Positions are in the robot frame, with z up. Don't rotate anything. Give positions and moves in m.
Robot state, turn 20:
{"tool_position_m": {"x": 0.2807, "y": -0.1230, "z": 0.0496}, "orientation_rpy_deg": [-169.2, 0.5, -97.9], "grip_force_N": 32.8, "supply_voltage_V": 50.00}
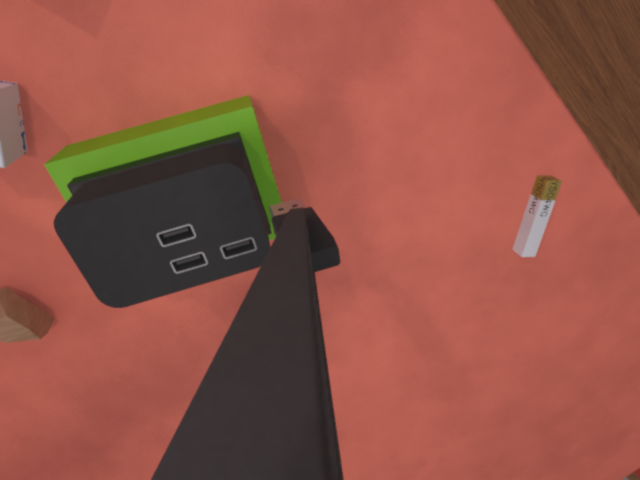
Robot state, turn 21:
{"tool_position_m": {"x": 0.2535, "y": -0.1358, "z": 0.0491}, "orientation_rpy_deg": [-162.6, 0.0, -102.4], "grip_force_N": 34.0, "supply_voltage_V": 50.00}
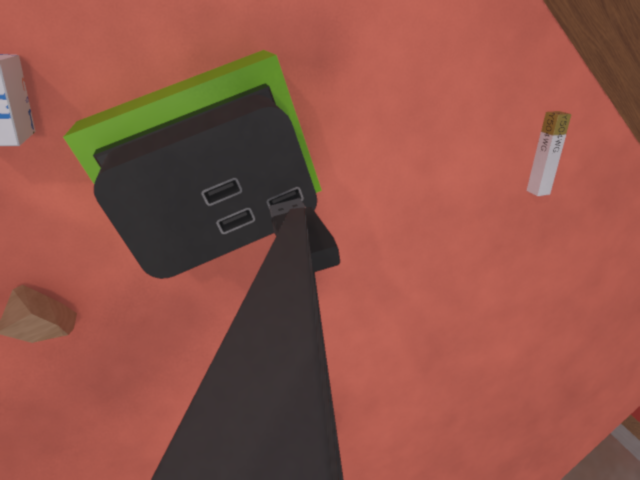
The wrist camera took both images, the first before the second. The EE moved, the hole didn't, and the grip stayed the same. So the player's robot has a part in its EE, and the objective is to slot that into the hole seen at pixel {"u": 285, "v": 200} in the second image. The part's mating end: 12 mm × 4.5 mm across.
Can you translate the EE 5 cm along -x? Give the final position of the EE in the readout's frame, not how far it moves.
{"x": 0.2035, "y": -0.1358, "z": 0.0491}
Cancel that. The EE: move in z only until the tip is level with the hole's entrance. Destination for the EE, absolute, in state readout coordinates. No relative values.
{"x": 0.2535, "y": -0.1358, "z": 0.0432}
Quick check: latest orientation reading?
[-162.6, 0.0, -102.4]
